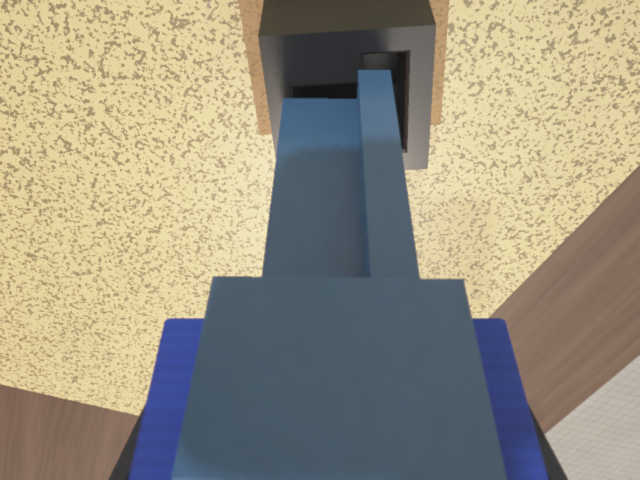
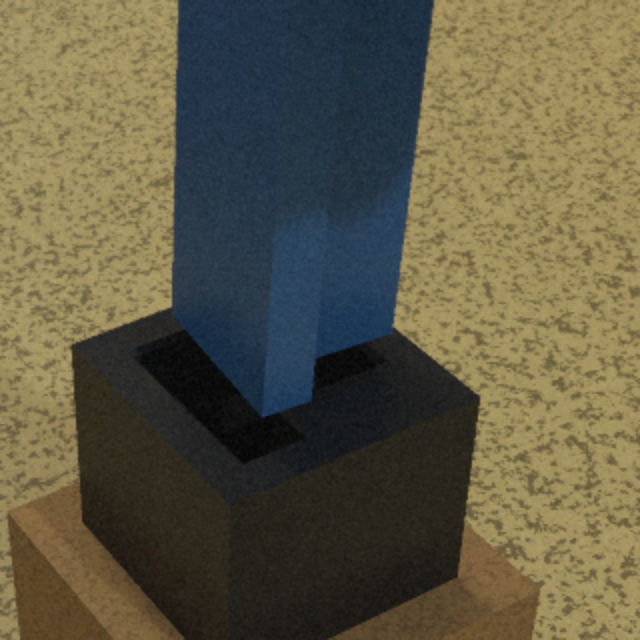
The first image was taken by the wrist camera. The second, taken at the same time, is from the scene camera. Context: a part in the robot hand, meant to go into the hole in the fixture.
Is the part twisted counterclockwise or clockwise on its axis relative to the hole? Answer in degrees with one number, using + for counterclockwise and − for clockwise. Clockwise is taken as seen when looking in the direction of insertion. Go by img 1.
-4
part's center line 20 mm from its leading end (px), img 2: x=305, y=211
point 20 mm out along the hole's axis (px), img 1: x=353, y=159
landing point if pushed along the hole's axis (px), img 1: x=334, y=108
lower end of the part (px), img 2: x=294, y=342
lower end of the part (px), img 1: x=335, y=116

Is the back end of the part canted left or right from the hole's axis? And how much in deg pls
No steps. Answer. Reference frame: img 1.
1° left

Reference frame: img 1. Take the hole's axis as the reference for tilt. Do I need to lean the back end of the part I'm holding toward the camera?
No.

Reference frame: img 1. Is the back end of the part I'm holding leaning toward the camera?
Yes.
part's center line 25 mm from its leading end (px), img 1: x=335, y=180

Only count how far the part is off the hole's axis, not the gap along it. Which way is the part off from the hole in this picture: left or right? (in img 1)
left

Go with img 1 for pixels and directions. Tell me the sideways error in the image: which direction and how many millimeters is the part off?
Left, 3.5 mm
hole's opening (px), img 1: x=349, y=108
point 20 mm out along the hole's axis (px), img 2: x=275, y=239
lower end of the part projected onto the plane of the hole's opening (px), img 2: x=294, y=361
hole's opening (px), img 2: x=271, y=370

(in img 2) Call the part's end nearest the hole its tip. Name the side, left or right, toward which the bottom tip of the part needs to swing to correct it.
right

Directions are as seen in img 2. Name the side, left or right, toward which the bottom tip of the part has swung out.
left

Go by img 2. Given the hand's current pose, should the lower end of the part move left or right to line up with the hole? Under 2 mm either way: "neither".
left
